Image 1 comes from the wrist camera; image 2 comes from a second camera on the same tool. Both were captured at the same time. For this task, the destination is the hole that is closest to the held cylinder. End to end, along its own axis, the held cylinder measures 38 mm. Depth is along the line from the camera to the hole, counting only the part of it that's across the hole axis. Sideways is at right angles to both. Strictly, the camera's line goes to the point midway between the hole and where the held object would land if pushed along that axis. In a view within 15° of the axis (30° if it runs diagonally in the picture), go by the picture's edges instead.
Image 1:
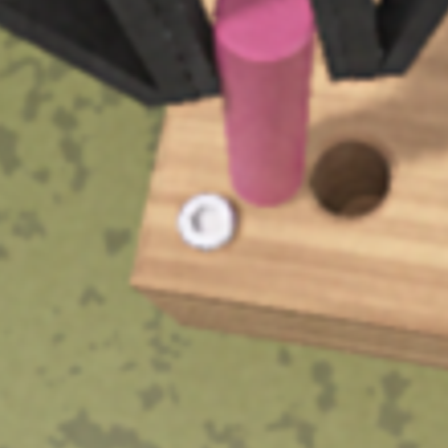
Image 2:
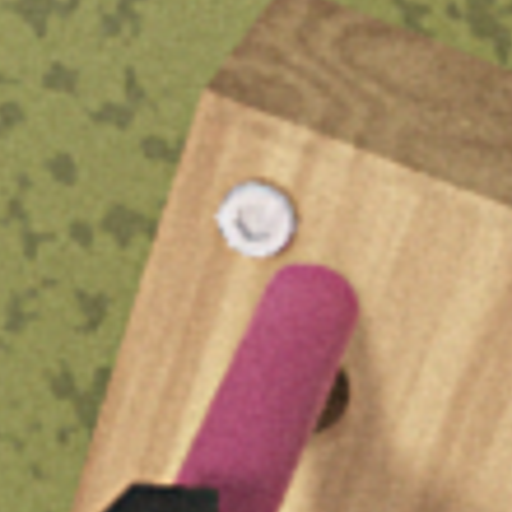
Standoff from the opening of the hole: 0.5 mm
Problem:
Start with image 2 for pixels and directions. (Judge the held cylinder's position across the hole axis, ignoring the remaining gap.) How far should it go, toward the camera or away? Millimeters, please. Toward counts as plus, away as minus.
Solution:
-6.3 mm
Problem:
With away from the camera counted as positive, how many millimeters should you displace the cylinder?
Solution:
6.3 mm
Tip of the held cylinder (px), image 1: (266, 173)
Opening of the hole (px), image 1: (350, 177)
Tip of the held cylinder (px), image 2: (313, 301)
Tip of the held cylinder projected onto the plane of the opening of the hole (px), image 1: (267, 174)
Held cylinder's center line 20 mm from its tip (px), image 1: (265, 100)
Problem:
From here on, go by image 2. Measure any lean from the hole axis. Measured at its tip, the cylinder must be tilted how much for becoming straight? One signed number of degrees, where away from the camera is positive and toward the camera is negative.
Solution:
+8.3°
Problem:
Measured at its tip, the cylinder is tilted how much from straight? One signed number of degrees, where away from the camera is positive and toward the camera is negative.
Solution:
-8.3°
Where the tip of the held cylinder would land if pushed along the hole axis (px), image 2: (315, 297)
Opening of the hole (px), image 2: (295, 392)
